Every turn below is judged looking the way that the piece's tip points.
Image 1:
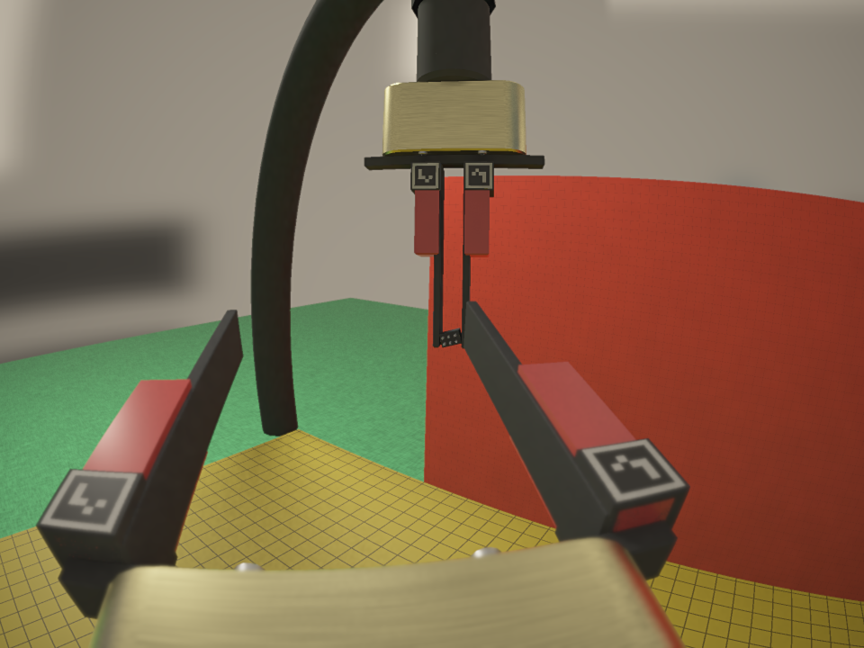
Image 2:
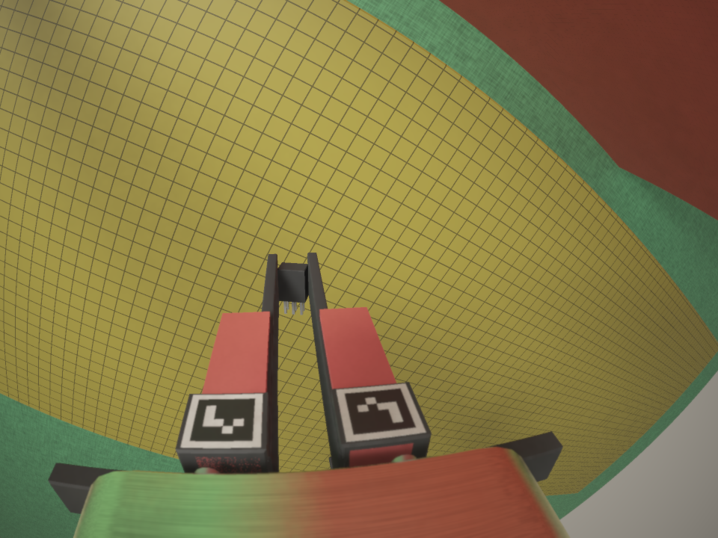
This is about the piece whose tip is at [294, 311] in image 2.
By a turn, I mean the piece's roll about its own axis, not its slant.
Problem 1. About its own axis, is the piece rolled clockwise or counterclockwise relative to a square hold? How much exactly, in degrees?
Clockwise, 14.7°
